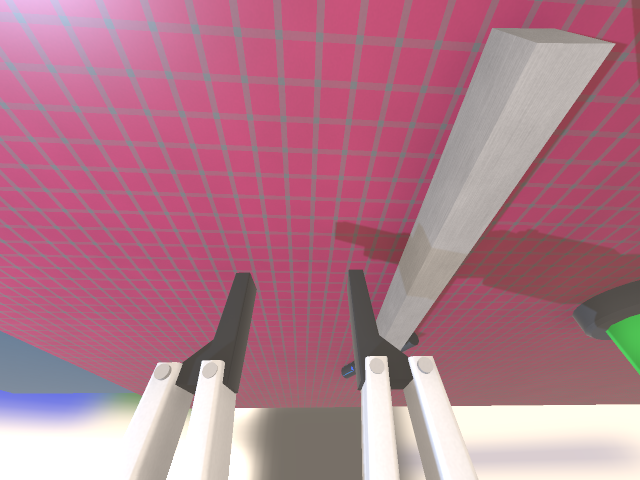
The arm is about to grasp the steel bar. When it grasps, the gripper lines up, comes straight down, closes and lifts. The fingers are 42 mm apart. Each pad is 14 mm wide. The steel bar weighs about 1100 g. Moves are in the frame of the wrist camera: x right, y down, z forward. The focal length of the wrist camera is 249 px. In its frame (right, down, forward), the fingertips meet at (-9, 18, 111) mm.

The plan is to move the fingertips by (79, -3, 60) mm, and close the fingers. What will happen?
It's held firmly, and lifts cleanly.

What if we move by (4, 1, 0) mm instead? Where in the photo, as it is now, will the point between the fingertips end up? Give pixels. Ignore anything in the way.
(309, 283)

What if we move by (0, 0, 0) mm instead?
(300, 280)

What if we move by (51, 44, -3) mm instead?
(417, 382)

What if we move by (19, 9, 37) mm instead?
(337, 284)

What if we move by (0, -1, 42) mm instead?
(305, 268)

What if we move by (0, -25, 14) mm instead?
(302, 225)

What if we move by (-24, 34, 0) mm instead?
(247, 355)
